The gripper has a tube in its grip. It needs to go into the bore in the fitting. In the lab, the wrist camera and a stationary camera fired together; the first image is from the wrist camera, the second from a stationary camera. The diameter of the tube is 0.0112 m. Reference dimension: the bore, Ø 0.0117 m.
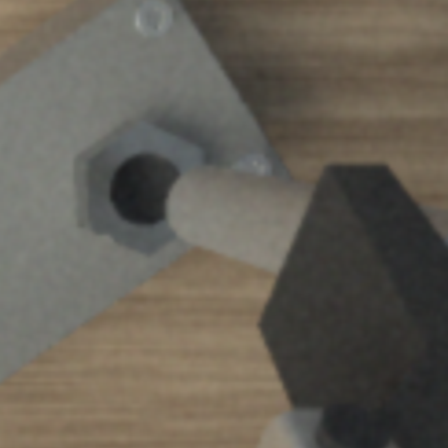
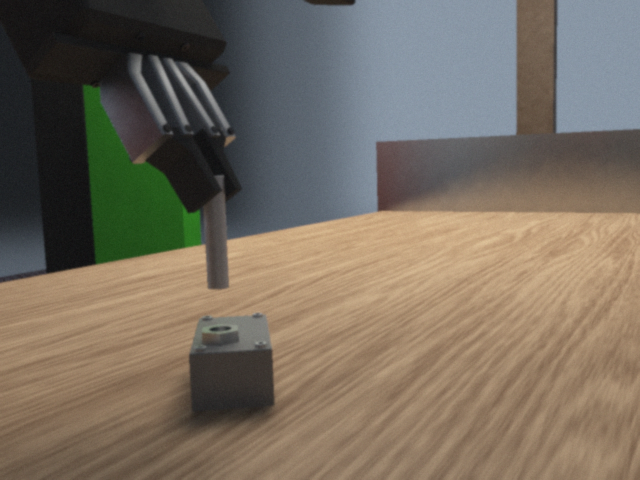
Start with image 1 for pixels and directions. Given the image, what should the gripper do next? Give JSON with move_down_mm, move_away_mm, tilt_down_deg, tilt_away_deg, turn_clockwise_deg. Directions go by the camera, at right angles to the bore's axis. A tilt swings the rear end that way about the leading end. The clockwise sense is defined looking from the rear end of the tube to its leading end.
{"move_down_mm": 0.0, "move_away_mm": 0.1, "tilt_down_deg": 0, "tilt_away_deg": 0, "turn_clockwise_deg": 0}
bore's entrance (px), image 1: (146, 189)
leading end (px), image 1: (206, 205)
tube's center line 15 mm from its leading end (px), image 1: (258, 219)
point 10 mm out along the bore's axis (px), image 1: (171, 196)
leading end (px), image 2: (218, 287)
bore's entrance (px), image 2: (220, 328)
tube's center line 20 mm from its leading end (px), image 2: (216, 249)
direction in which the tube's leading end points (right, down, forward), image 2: [0.03, 0.99, 0.11]
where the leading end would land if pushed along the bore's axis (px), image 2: (220, 328)
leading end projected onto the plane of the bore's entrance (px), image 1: (145, 189)
